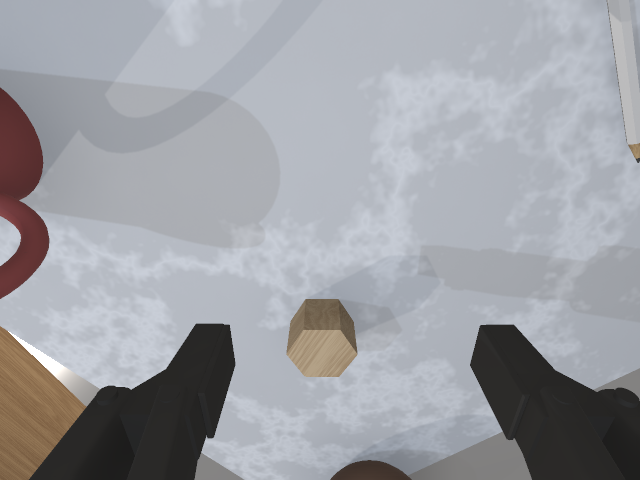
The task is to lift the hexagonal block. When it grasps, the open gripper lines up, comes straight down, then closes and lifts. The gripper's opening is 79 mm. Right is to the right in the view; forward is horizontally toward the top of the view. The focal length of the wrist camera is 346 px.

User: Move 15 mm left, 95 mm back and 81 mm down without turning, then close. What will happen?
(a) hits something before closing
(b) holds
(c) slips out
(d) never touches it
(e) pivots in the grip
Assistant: d

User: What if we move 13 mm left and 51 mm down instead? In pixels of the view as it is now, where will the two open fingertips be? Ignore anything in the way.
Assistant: (230, 266) and (402, 266)

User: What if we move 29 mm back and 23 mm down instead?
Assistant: (253, 358) and (439, 359)

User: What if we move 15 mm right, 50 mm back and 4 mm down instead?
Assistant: (285, 431) and (481, 432)

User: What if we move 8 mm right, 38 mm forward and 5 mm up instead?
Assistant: (244, 250) and (541, 250)
